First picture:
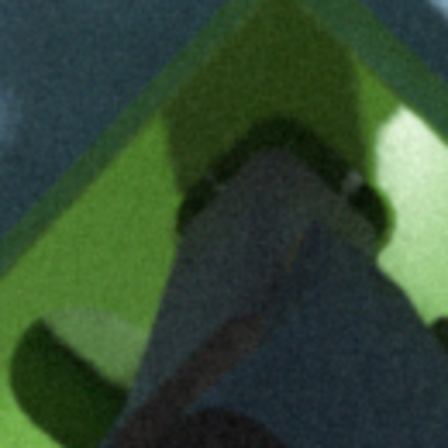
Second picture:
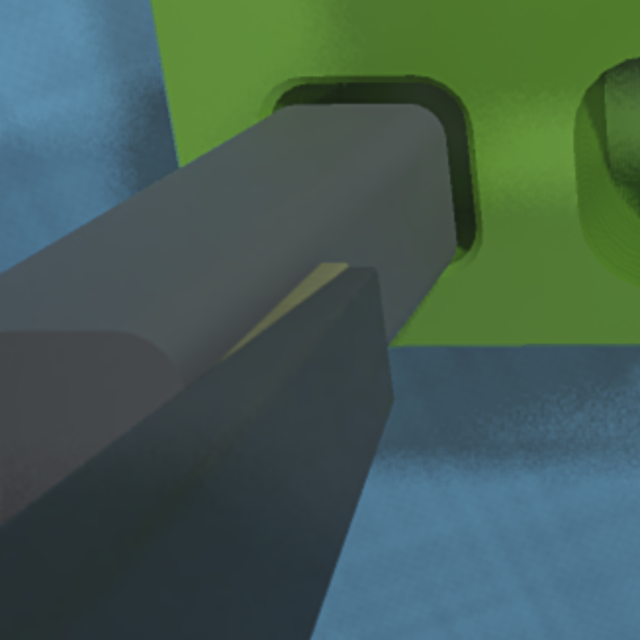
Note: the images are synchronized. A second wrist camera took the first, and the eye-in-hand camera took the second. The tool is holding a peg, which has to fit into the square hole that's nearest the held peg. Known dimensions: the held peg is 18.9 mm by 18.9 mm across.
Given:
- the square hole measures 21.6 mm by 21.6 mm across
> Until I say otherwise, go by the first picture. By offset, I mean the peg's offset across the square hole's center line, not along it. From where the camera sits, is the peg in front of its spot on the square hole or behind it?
behind
